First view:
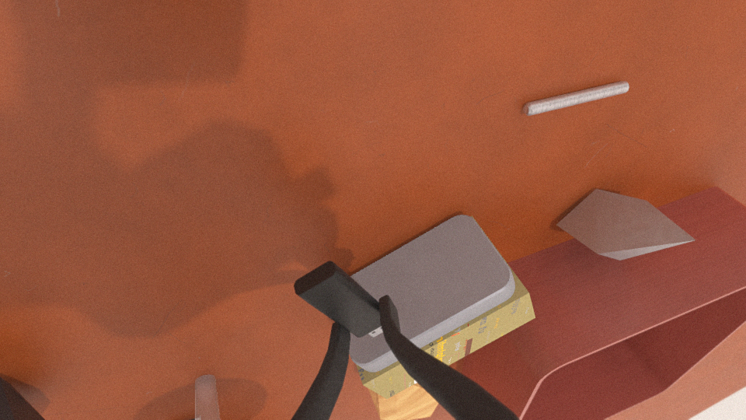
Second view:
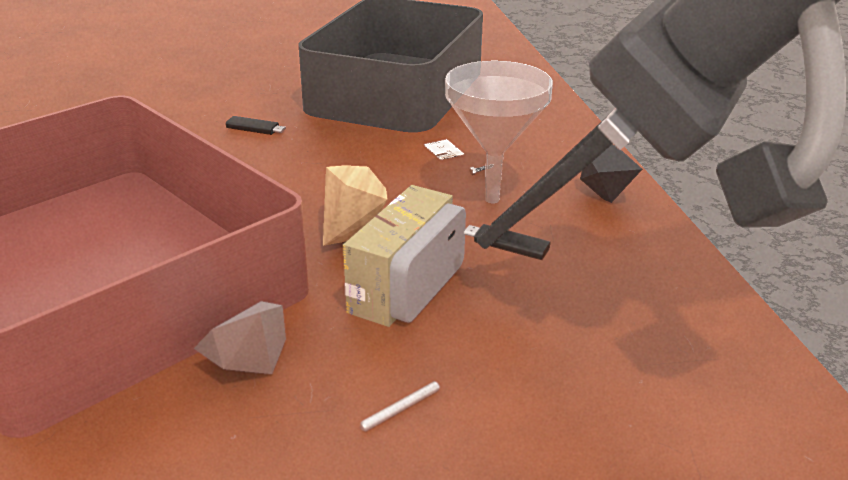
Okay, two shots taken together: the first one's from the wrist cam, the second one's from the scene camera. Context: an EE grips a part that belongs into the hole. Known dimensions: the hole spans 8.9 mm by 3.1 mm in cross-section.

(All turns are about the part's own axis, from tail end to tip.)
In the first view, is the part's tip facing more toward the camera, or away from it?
Away
